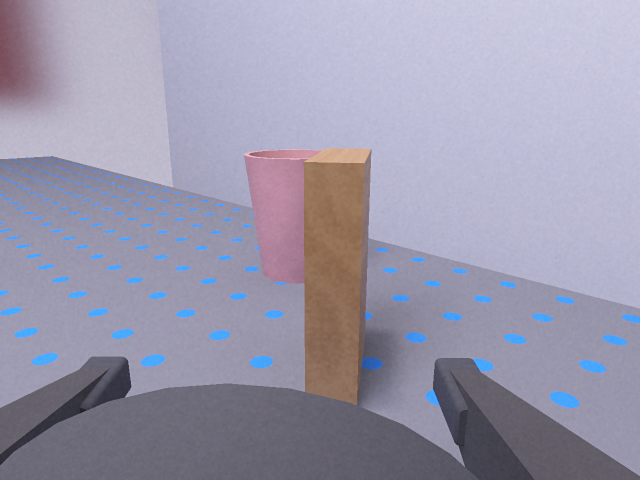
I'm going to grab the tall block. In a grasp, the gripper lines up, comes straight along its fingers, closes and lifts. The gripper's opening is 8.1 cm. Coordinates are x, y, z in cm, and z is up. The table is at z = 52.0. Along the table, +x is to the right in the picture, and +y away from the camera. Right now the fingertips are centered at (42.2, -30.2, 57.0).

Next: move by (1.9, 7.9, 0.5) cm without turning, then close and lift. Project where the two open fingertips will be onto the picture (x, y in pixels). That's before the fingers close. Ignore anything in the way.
(246, 261) and (433, 262)

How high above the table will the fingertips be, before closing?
5.5 cm

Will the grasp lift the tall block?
Yes.

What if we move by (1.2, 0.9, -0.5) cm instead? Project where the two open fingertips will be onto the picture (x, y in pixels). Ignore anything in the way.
(188, 371) and (467, 372)

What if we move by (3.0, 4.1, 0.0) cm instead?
(262, 308) and (490, 309)

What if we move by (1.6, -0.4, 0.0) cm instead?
(187, 382) and (500, 384)

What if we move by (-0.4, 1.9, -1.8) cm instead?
(148, 390) and (401, 391)

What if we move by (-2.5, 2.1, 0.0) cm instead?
(79, 335) and (337, 337)

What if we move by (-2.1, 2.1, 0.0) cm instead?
(90, 335) and (350, 336)

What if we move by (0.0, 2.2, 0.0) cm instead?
(158, 333) and (416, 334)
